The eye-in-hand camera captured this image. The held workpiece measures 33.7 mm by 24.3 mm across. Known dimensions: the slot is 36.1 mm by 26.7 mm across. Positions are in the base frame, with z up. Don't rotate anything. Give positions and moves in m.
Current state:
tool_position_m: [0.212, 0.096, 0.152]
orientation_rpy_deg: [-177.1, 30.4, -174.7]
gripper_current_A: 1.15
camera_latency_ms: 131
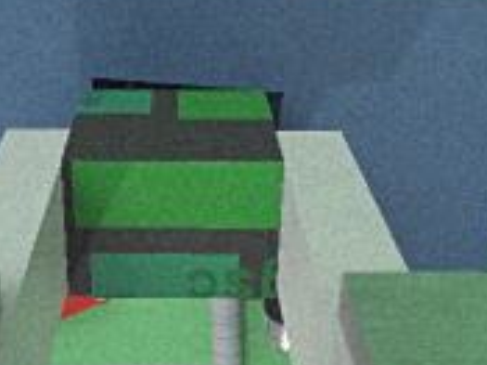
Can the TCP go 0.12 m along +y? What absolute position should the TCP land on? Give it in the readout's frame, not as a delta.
[0.212, 0.216, 0.152]

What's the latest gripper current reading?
1.15 A
